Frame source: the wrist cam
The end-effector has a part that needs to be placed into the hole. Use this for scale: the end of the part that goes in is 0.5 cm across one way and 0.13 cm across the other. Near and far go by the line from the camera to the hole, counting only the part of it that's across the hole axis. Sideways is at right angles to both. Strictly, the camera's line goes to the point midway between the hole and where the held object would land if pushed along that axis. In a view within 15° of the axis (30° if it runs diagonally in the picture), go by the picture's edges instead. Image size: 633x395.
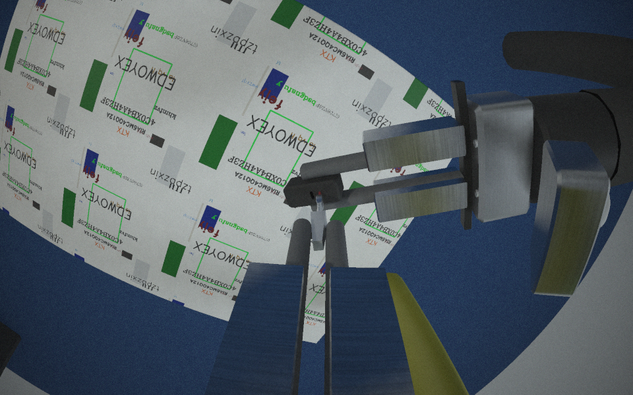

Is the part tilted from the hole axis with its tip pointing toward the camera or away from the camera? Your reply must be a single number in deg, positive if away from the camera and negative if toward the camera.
9
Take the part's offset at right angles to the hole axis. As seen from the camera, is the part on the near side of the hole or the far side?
near
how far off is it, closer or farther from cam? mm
closer, 3.2 mm
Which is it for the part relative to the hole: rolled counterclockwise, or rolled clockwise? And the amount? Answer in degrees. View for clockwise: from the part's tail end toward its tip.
Can't tell exactly from this view: probably between 18 degrees clockwise and 18 degrees counterclockwise. I'd look again from closer, or from another side.
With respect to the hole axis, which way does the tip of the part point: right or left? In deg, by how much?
Left, 8 degrees
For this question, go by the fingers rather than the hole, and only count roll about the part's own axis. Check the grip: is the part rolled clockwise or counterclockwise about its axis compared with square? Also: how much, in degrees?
Unclear from this view: somewhere between 14 degrees clockwise and 23 degrees counterclockwise. A closer look or another angle would help.
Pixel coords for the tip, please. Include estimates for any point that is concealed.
[320, 194]
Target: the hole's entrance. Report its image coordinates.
[312, 195]
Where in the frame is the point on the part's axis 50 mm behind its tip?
[318, 236]
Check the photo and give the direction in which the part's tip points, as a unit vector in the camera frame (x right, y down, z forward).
[0.03, -0.41, 0.91]
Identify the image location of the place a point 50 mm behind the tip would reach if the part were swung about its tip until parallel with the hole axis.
[299, 243]
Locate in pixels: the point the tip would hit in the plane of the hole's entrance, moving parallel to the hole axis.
[320, 194]
